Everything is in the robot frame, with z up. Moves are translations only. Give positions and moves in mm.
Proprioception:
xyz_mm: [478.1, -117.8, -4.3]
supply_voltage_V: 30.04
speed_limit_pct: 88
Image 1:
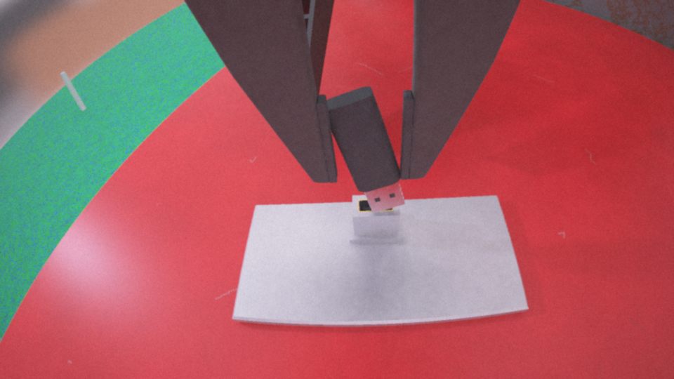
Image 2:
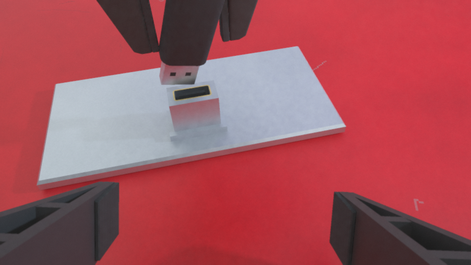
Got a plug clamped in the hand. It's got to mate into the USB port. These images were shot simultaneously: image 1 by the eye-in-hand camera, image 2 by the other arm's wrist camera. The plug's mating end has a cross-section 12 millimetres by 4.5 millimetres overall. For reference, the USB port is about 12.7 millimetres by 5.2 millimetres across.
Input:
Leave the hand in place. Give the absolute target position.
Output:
[478.1, -117.8, -4.3]
